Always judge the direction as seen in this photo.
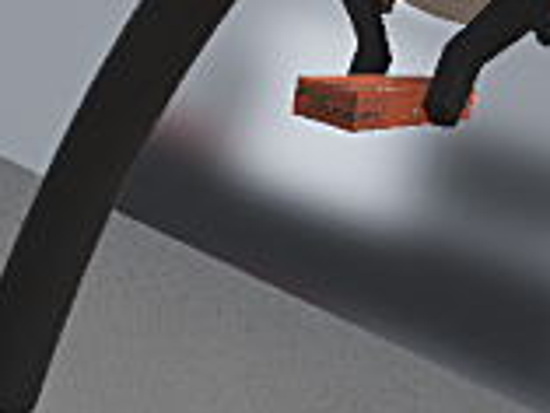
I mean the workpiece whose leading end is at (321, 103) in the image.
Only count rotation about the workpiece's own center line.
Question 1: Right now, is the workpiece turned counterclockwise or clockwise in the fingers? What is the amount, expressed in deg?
9° clockwise
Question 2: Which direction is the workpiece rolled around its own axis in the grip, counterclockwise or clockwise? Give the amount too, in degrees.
9° clockwise
